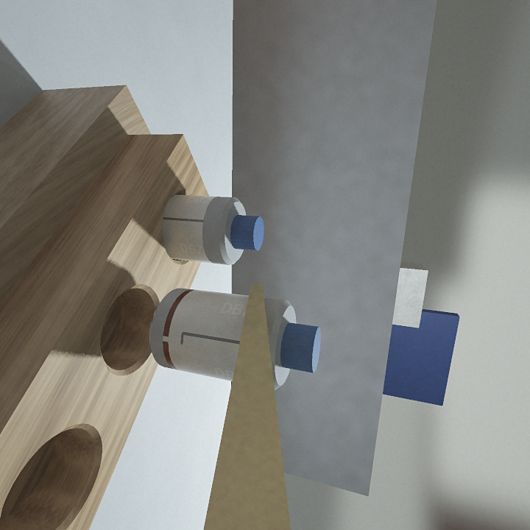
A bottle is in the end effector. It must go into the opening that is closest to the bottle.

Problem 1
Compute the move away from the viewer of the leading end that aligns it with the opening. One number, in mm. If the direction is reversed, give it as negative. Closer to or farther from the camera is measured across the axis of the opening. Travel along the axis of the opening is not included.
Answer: -4.6
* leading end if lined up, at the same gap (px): (164, 334)
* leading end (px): (172, 326)
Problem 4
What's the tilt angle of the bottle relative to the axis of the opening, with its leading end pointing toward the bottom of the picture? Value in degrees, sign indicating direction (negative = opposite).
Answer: 0.6
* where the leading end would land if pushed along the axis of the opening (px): (143, 321)
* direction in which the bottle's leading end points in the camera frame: [-0.94, -0.07, 0.32]
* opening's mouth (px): (134, 329)
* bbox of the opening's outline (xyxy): [104, 288, 158, 370]
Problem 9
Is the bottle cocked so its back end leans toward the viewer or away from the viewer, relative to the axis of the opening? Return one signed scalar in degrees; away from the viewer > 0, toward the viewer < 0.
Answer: -3.2
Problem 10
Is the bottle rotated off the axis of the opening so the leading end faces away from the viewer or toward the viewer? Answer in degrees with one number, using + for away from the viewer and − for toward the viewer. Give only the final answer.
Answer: 3.2
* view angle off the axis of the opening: 54.4 degrees
